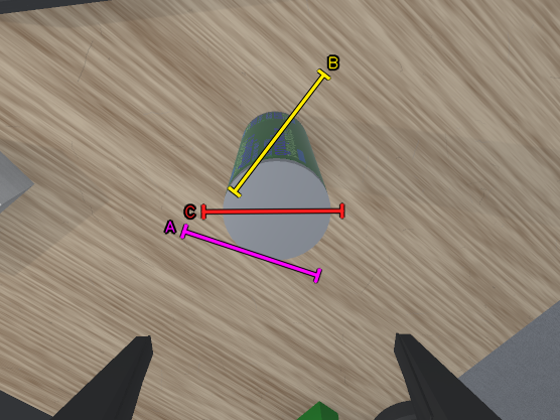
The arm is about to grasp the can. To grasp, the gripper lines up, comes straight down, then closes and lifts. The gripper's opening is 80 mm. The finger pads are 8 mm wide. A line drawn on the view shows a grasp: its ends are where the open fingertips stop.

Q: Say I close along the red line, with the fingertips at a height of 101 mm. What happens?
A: It's held firmly, and lifts cleanly.
